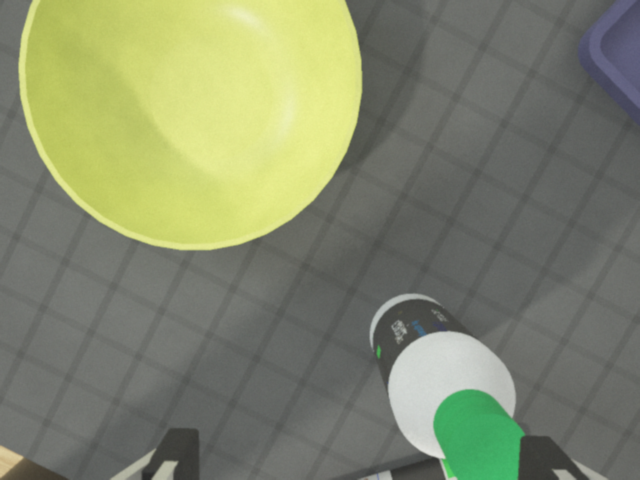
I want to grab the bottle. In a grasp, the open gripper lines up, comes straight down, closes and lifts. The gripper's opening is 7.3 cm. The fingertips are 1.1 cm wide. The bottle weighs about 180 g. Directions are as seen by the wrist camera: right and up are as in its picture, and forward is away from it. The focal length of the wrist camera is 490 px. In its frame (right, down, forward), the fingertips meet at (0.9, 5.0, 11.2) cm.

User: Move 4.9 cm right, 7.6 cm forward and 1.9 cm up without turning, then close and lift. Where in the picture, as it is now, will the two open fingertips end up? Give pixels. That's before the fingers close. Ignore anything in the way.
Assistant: (376, 320) and (566, 324)

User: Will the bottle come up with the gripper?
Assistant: No.

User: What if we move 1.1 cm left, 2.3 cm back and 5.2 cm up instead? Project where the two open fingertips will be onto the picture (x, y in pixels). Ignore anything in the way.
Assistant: (106, 225) and (506, 233)
